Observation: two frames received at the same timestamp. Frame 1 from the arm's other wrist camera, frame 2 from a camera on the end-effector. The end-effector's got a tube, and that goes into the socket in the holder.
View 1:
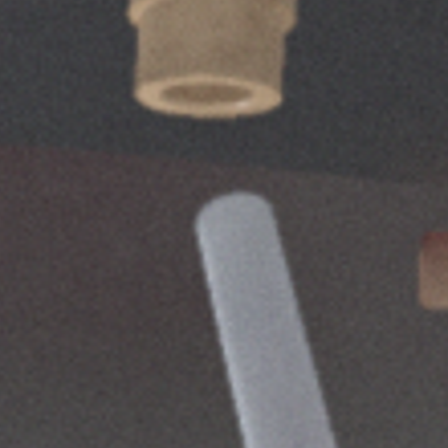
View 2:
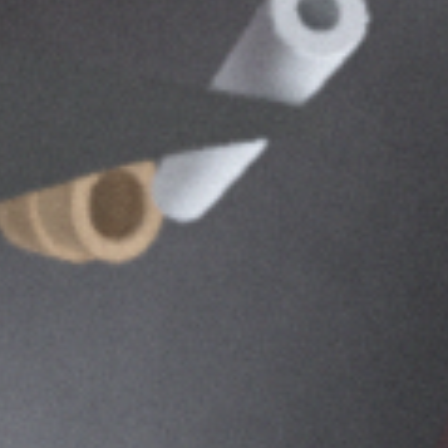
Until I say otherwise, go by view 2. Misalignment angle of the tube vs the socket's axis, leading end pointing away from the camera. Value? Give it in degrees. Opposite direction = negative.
31
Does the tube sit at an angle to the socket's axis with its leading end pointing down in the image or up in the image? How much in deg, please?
13° down
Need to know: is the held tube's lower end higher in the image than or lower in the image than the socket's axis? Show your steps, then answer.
Leading end at (182, 189), socket at (119, 204)
Gap along the axis ≈ 21.5 mm
Pushed straight in, it lands at (121, 180)
Its miss has a component of 24.3 px up in the image
Scale that way ≈ 4.61 px/mm
Offset = 24.3 / 4.61 = 5.3 mm
Answer: higher
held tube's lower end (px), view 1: (234, 219)
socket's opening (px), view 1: (208, 97)
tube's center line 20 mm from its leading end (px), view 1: (256, 312)
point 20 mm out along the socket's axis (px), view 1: (203, 211)
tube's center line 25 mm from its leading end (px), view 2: (204, 159)
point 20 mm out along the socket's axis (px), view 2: (175, 214)
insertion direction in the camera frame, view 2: [-0.72, -0.06, 0.69]
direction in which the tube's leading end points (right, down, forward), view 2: [-0.29, 0.25, 0.92]
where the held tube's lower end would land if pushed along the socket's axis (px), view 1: (238, 96)
